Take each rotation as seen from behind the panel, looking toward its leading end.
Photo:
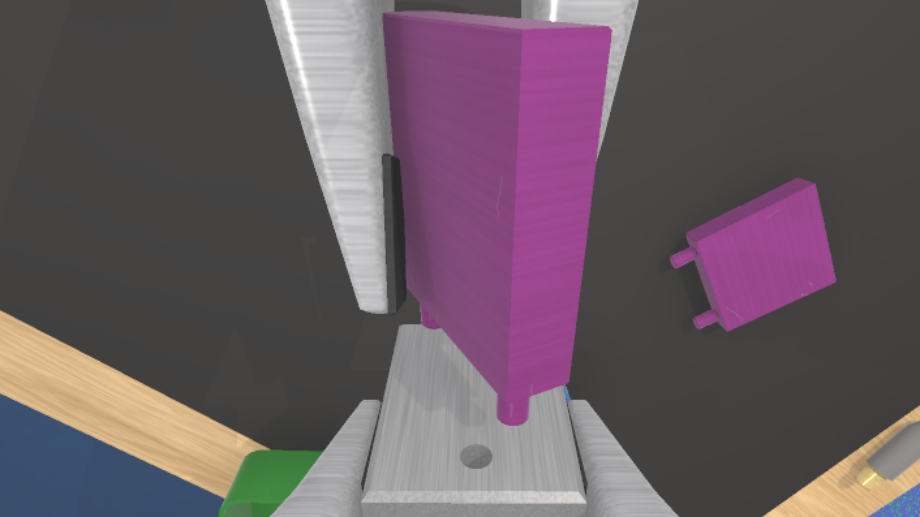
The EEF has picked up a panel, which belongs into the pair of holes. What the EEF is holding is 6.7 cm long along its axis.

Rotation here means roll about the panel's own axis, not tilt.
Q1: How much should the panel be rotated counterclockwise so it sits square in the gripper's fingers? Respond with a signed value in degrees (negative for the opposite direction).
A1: -28

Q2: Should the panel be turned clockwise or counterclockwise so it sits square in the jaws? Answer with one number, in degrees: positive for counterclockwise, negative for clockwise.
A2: -28

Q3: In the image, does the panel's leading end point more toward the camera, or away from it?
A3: Away
